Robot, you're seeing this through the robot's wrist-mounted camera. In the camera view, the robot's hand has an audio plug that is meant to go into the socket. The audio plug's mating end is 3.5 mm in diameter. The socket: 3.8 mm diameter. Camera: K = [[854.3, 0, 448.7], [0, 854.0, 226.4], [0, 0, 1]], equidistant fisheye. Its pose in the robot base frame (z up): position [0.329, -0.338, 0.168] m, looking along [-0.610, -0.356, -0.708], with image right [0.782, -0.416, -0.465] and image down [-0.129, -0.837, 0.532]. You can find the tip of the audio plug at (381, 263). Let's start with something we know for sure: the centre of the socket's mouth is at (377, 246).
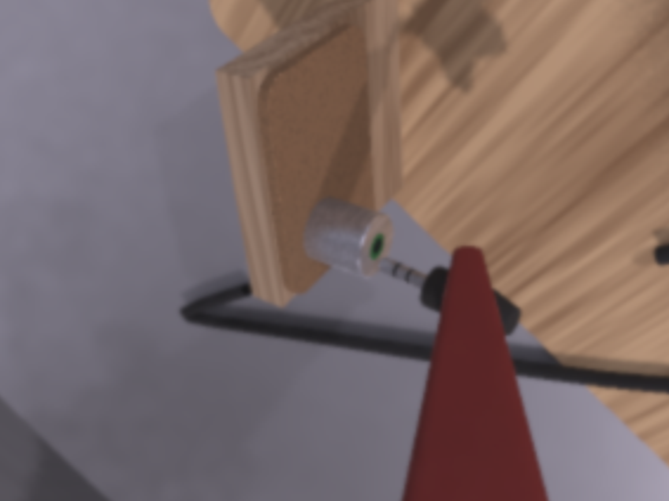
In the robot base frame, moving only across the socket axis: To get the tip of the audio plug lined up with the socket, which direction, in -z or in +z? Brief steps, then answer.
Move down in the image ≈ -3.2 mm, along [-0.34, -0.64, 0.69]
Move away from the camera ≈ -1.3 mm, along [-0.33, -0.61, -0.72]
z: -3.2 × 0.69 + -1.3 × -0.72 = -1.3 mm
So: -z
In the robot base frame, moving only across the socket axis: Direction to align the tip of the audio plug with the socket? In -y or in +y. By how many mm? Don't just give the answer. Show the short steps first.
Move down in the image ≈ -3.2 mm, along [-0.34, -0.64, 0.69]
Move away from the camera ≈ -1.3 mm, along [-0.33, -0.61, -0.72]
y: -3.2 × -0.64 + -1.3 × -0.61 = 2.8 mm
So: +y, 2.8 mm
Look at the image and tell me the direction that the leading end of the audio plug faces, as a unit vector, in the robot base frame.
[-0.88, 0.47, -0.11]
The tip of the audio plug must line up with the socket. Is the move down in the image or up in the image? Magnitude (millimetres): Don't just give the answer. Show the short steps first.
Leading end at (381, 263), socket at (377, 246)
Gap along the axis ≈ 1.9 mm
Pushed straight in, it lands at (374, 260)
Its miss has a component of 14.3 px down in the image
Scale that way ≈ 4.42 px/mm
Offset = 14.3 / 4.42 = 3.2 mm
So: up, 3.2 mm
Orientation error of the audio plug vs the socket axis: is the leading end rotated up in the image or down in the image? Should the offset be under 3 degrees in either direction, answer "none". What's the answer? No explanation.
up
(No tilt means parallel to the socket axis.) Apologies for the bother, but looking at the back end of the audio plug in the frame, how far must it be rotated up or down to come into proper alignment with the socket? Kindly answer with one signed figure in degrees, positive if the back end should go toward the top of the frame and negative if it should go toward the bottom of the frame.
+4°
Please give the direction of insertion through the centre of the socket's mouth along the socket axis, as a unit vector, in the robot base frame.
[-0.88, 0.47, 0.00]
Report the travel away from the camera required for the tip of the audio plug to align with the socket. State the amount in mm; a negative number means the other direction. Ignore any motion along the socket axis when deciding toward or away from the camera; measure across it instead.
-1.3
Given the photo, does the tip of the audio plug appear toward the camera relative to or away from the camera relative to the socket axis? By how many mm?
away, 1.3 mm
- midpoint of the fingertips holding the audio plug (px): (466, 284)
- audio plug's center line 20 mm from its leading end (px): (455, 296)
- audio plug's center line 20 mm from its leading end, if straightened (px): (460, 290)
